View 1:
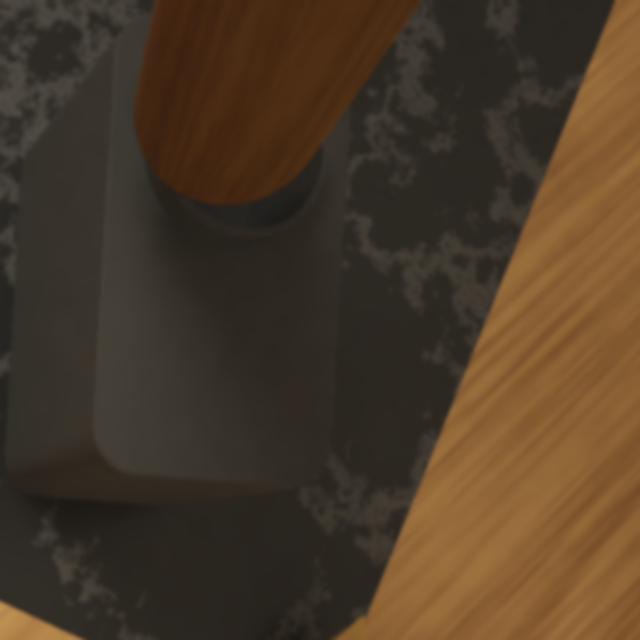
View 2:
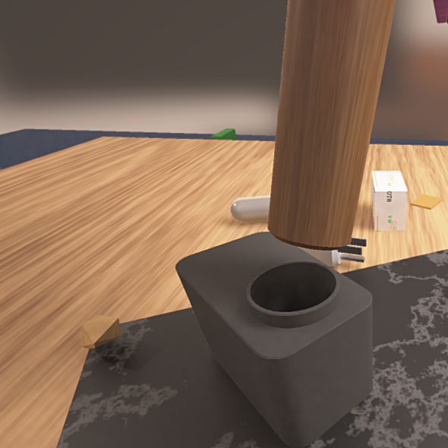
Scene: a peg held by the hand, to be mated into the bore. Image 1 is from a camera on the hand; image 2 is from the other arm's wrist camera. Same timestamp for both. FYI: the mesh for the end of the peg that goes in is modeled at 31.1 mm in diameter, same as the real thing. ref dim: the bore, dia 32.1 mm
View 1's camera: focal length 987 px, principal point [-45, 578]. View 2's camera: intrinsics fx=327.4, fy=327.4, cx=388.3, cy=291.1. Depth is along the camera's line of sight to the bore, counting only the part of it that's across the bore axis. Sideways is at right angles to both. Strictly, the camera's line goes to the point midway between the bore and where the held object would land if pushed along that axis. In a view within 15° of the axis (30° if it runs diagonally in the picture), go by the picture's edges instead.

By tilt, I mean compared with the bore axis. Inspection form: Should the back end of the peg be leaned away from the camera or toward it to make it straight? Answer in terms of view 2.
The back end should be leaned 11.7° toward the camera.
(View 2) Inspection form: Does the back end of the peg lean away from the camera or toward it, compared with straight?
The back end leans 11.7° away from the camera.
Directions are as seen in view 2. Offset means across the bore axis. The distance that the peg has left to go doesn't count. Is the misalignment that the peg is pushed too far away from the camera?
Yes
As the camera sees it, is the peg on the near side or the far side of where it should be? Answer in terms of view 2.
the far side
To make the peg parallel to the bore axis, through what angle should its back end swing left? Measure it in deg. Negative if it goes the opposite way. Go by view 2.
15.1
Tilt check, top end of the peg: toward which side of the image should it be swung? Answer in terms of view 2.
Left
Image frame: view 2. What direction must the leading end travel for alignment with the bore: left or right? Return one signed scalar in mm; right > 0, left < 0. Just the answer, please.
-8.4
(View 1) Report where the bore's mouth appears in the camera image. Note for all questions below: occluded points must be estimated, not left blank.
[246, 140]
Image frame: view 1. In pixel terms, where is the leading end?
[227, 113]
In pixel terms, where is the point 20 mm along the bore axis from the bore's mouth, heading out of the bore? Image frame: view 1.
[311, 89]
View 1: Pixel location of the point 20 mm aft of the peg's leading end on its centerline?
[253, 54]
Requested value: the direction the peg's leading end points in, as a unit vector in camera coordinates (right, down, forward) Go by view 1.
[0.09, -0.04, 1.00]
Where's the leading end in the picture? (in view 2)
[309, 238]
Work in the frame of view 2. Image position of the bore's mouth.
[294, 285]
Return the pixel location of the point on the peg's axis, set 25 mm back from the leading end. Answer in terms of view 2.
[319, 171]
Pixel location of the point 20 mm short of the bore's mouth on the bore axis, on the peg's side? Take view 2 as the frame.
[285, 238]
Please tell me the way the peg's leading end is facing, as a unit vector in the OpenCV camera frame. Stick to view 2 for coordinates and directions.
[-0.22, 0.91, 0.36]
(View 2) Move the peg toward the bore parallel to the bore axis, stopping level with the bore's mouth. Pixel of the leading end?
[313, 269]
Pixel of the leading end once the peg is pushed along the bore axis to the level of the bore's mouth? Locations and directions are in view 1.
[186, 148]
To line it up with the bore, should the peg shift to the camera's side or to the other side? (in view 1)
the other side
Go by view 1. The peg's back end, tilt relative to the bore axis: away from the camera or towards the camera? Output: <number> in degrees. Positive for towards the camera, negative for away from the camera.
15.4
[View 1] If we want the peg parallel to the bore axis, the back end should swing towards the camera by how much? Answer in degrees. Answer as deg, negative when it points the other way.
-15.4
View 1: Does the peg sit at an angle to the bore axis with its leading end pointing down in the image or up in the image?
Down
